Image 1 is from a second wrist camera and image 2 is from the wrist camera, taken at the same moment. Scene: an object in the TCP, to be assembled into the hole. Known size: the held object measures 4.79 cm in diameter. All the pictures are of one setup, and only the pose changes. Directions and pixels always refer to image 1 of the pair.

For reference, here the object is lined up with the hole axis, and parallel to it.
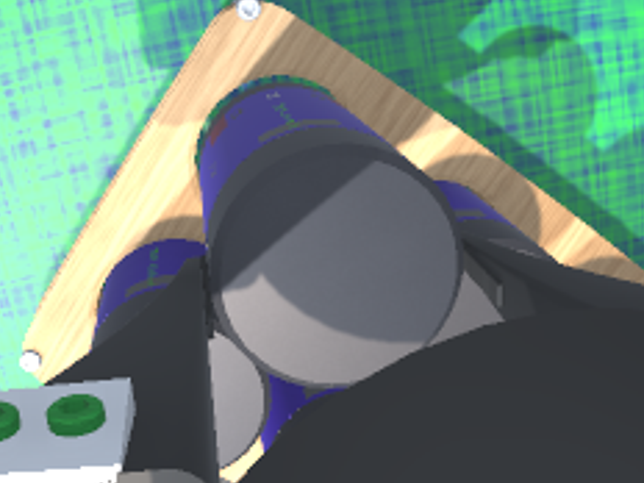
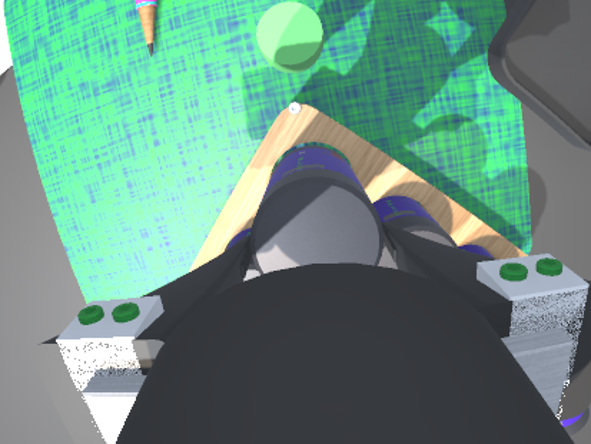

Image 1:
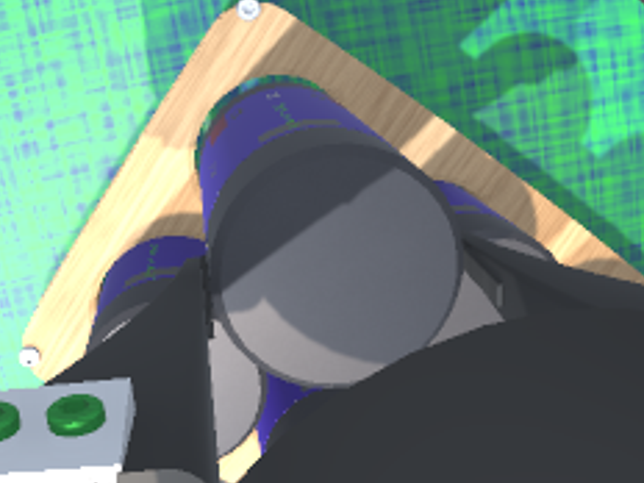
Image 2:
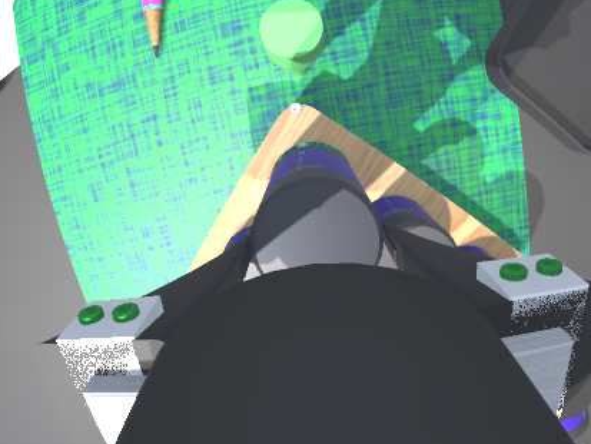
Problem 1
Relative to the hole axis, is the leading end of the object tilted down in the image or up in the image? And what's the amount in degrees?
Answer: up, 2°
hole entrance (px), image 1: (278, 159)
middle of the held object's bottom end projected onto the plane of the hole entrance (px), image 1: (279, 158)

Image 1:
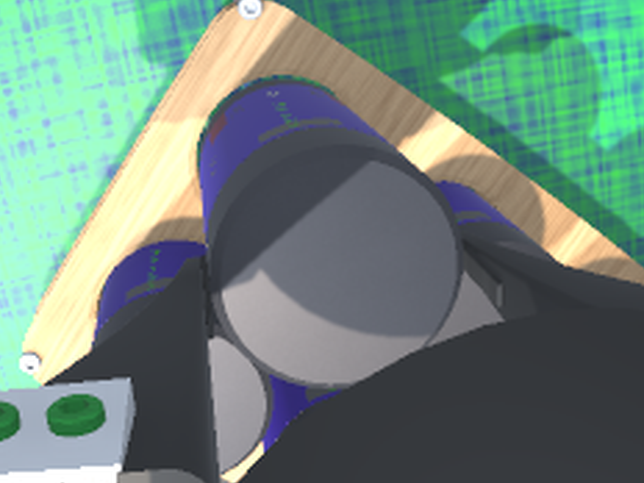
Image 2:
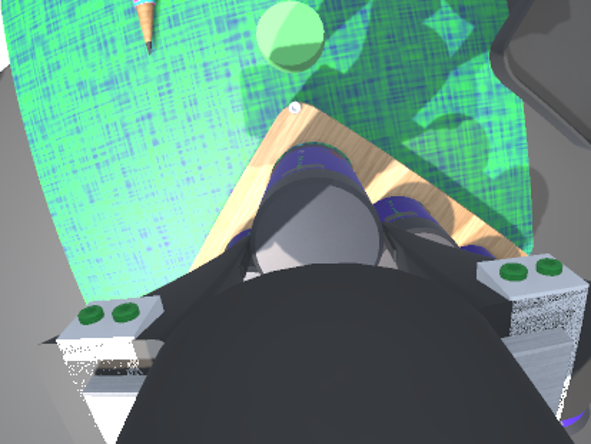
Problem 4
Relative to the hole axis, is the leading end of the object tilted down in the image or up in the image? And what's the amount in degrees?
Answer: 0°
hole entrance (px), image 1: (282, 161)
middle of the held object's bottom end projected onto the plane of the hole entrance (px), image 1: (281, 159)

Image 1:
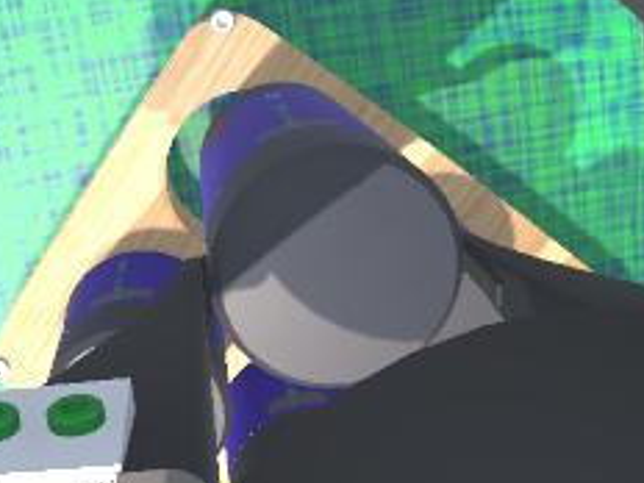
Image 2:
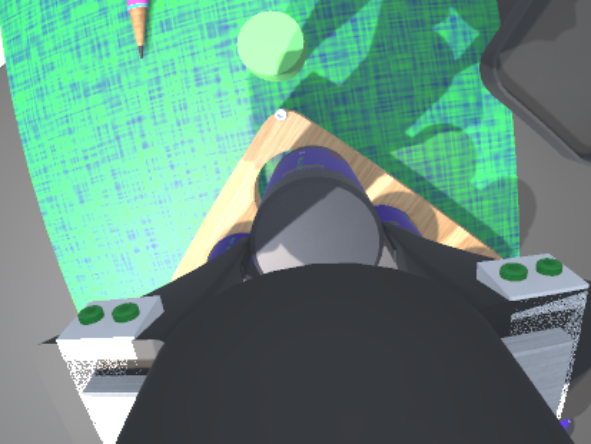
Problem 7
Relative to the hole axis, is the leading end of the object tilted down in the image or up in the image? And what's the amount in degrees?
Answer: 0°
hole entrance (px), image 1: (251, 175)
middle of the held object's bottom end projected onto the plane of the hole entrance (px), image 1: (281, 162)
